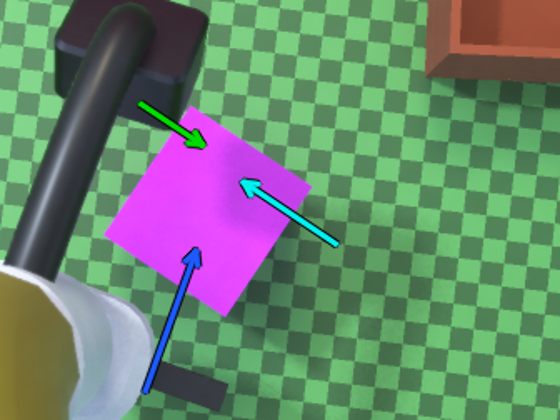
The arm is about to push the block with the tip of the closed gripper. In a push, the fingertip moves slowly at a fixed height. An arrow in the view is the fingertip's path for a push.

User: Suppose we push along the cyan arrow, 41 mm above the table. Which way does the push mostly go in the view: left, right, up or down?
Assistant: left

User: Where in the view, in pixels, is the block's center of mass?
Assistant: (208, 217)

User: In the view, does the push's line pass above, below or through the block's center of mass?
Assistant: Above it

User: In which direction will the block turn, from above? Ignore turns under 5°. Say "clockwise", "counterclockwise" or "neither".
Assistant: counterclockwise
